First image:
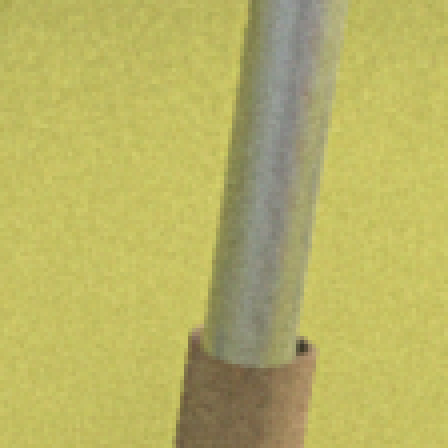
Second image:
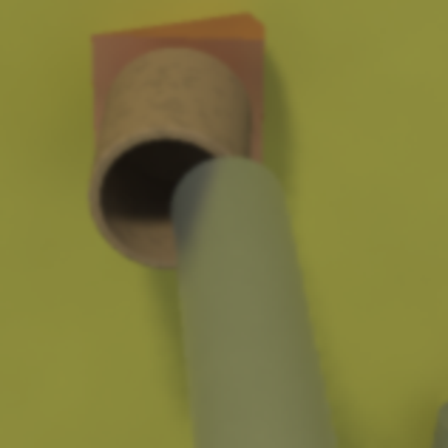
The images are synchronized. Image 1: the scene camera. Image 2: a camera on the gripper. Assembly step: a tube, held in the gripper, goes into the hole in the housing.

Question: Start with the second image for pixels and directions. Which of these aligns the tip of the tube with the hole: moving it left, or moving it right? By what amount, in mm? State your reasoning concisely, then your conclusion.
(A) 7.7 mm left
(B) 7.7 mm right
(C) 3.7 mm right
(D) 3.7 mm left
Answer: Tip at (229, 209), hole at (168, 201)
Gap along the axis ≈ 0.8 mm
Pushed straight in, it lands at (229, 206)
Its miss has a component of 61.5 px right
Scale that way ≈ 8.02 px/mm
Offset = 61.5 / 8.02 = 7.7 mm
Answer: A
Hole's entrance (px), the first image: (253, 340)
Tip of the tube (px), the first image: (247, 348)
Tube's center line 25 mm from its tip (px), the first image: (269, 198)
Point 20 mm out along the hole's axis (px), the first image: (271, 219)
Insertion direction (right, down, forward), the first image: [-0.07, 0.95, 0.29]
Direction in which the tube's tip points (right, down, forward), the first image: [-0.05, 0.92, 0.38]
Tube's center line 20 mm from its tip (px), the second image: (241, 288)
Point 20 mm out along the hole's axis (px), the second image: (158, 280)
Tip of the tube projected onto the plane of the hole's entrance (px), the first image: (247, 353)
